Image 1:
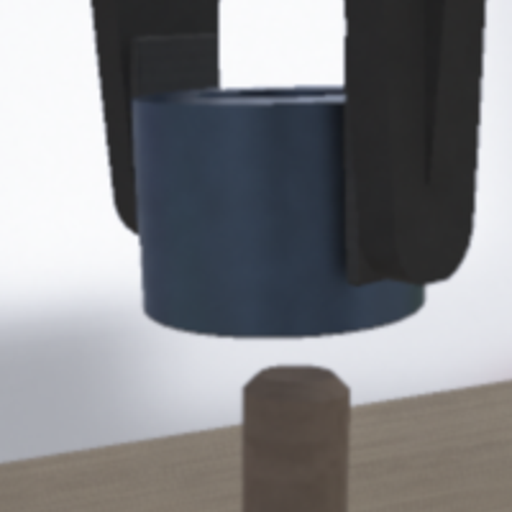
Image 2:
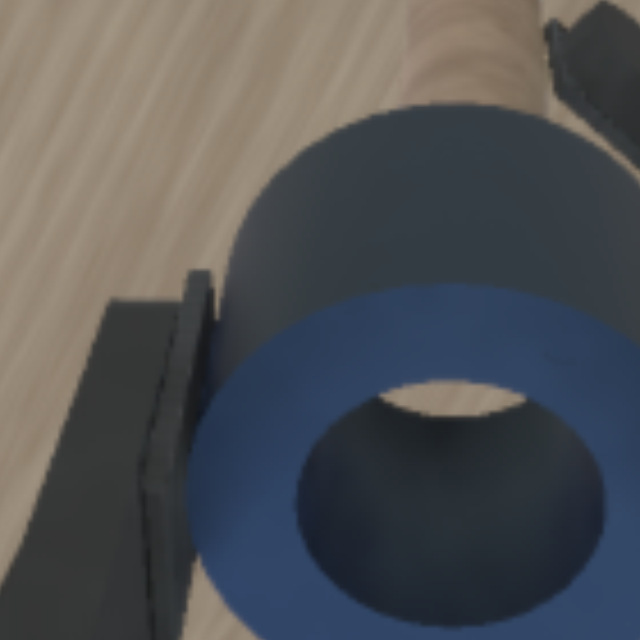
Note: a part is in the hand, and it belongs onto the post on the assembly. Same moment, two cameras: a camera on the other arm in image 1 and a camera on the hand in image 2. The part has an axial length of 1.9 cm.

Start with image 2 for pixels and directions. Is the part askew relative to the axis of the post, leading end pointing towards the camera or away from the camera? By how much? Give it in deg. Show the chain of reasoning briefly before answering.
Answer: Leading end at (454, 306)
10 mm back along its center line: (452, 407)
If it were straight, that would be at (452, 397)
The difference has a component of 10.6 px away from the camera
At about 16.85 px/mm, that's 10.6 / 16.85 = 0.6 mm
Its rear end leans asin(0.6 / 10) = 3° that way, so its leading end points towards the camera
Answer: Towards, 3 degrees
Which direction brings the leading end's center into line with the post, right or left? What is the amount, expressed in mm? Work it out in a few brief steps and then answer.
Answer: Leading end at (454, 306), post at (472, 242)
Gap along the axis ≈ 6.3 mm
Pushed straight on, it lands at (455, 255)
Its miss has a component of 16.2 px left
Scale that way ≈ 17.46 px/mm
Offset = 16.2 / 17.46 = 0.9 mm
Answer: Right, 0.9 mm
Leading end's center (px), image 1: (284, 304)
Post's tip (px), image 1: (296, 373)
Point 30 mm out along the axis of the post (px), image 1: (303, 37)
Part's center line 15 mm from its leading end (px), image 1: (279, 136)
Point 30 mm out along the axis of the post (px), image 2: (469, 532)
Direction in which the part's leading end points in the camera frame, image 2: [0.01, -0.33, 0.94]
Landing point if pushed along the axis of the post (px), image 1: (283, 372)
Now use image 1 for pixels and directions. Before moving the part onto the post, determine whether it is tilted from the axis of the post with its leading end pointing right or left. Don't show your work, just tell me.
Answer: Right
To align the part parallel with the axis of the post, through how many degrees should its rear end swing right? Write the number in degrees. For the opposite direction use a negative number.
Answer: 2
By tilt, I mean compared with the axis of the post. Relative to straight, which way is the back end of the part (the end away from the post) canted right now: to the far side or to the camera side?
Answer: Camera side
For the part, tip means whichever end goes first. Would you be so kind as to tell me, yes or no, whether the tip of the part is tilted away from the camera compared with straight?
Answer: Yes
